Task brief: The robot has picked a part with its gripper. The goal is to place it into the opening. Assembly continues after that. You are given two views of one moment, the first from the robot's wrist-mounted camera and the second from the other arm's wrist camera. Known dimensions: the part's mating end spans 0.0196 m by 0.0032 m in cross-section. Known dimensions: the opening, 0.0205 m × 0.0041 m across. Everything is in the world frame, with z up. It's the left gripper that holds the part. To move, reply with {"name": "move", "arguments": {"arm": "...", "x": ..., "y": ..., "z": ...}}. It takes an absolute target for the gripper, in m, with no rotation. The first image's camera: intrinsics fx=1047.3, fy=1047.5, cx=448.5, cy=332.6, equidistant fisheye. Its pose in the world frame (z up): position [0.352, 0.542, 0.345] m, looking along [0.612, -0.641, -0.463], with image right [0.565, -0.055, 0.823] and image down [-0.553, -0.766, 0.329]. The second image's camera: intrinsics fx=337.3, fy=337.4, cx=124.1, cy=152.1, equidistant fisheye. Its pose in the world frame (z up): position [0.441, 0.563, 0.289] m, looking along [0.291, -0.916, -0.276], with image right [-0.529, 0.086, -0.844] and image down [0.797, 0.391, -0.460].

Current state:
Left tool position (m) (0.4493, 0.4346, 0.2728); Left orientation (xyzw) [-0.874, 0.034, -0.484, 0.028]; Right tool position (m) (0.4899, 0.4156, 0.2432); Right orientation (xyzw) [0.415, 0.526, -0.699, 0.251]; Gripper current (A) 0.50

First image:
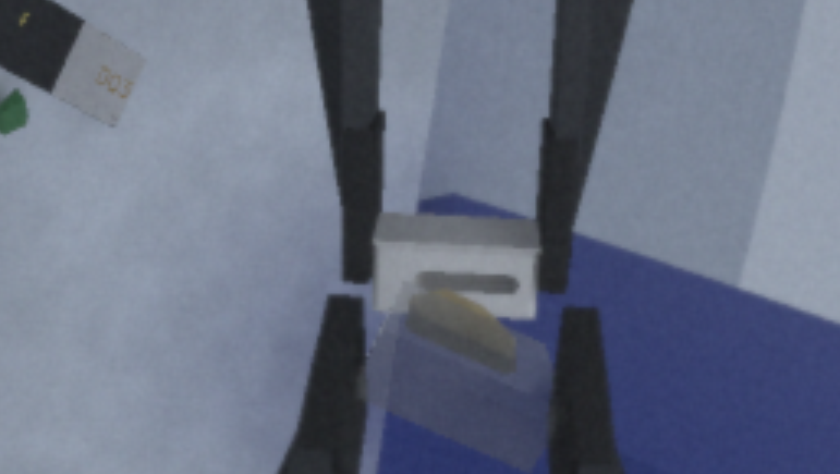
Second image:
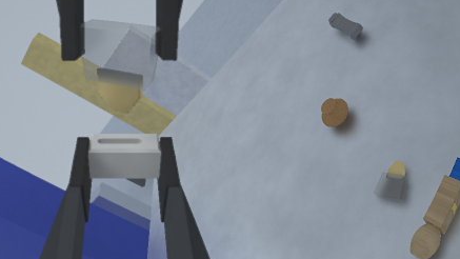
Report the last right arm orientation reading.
[0.415, 0.526, -0.699, 0.251]

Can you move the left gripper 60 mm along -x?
{"name": "move", "arguments": {"arm": "left", "x": 0.3893, "y": 0.4346, "z": 0.2728}}
